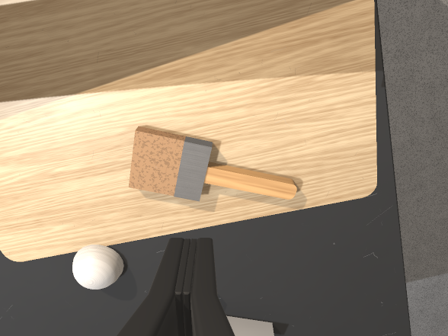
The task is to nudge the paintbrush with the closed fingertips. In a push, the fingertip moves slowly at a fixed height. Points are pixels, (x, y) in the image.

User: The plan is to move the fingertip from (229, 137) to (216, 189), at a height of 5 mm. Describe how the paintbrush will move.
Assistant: It slides, and turns clockwise by about 25° (seen from above).
